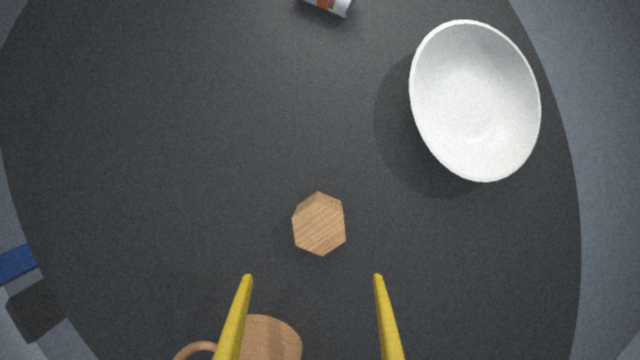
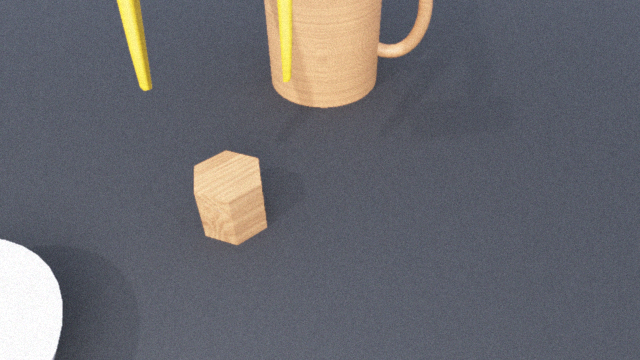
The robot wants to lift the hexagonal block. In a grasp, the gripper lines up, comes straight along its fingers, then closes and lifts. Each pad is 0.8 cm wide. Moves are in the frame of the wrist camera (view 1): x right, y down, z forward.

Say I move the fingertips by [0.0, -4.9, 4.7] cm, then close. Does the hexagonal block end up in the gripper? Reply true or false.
false

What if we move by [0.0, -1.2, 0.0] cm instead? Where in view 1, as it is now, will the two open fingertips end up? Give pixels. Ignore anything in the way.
[250, 256] and [374, 255]

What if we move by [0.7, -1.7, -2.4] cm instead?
[251, 262] and [401, 260]

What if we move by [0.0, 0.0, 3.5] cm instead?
[265, 258] and [362, 257]

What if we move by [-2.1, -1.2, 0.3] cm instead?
[217, 253] and [333, 256]

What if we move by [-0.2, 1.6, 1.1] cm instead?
[255, 294] and [364, 294]

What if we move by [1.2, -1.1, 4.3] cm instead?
[283, 241] and [378, 239]

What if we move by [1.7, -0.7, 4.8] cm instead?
[291, 245] and [382, 243]
